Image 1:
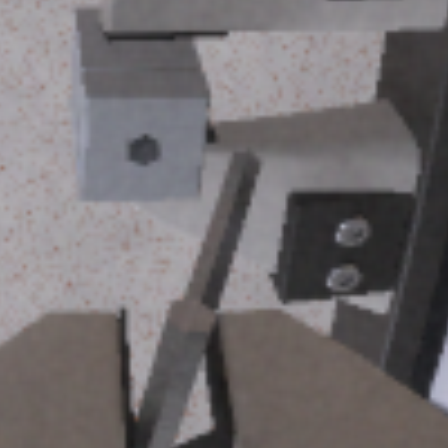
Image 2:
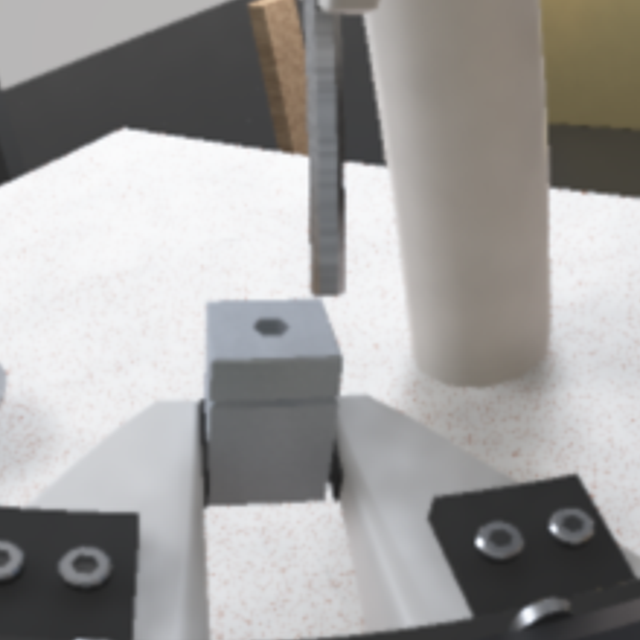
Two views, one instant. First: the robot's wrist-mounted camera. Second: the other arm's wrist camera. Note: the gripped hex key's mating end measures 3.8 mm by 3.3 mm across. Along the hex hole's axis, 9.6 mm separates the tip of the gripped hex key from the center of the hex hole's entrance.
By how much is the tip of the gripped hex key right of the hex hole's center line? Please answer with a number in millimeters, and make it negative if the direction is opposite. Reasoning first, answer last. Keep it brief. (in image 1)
Leading end at [246, 163], hex hole at [144, 150]
Gap along the axis ≈ 9.6 mm
Pushed straight in, it lands at [231, 118]
Its miss has a component of 92.2 px right
Scale that way ≈ 8.73 px/mm
Offset = 92.2 / 8.73 = 10.6 mm
=> 10.6

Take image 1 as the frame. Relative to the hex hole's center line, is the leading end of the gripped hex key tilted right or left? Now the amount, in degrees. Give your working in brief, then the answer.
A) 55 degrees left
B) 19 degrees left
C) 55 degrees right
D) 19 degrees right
Leading end at [246, 163]
30 mm back along its center line: [187, 342]
If it were straight, that would be at [305, 347]
The difference has a component of 113.5 px left
At about 11.64 px/mm, that's 113.5 / 11.64 = 9.8 mm
Its tail end leans asin(9.8 / 30) = 19° that way, so its leading end points right
=> D

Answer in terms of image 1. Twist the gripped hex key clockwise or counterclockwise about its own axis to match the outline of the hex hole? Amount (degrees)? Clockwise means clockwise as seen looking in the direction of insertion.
Can't tell exactly from this view: probably between 14 degrees clockwise and 18 degrees counterclockwise. I'd look again from closer, or from another side.

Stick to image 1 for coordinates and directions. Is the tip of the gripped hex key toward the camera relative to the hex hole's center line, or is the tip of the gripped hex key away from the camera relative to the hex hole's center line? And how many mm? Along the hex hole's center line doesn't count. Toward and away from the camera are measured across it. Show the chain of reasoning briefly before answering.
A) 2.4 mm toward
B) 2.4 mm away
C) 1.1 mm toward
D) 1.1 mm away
Image 1: leading end at [246, 163], hex hole at [144, 150]
Image 2: leading end at [327, 294], hex hole at [271, 326]
Let g be the gap along the axis, d the offset away from image 1's camera, and s the offset to the right in image 1
s ≈ 10.6 mm
In image 1 it looks 3.7 mm out along the axis: 0.55 g + 0.83 d - 0.06 s = 3.7
In image 2 it looks 3.5 mm out along the axis: 0.86 g - 0.22 d - 0.47 s = 3.5
Solving: g = 9.6 mm, d = -1.1 mm
=> C
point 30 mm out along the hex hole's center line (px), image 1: [176, 319]
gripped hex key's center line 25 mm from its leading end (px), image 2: [323, 53]
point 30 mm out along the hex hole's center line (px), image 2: [282, 79]
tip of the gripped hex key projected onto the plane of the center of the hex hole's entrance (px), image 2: [320, 371]

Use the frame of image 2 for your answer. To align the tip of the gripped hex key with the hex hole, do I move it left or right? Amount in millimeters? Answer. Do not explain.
left, 5.9 mm

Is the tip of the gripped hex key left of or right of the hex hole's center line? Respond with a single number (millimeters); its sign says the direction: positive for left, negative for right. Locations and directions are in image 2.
-5.9

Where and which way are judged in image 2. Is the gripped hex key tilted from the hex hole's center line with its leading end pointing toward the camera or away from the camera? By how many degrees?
toward, 19 degrees

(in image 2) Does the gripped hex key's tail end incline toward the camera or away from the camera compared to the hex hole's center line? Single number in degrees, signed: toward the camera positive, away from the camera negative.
-19
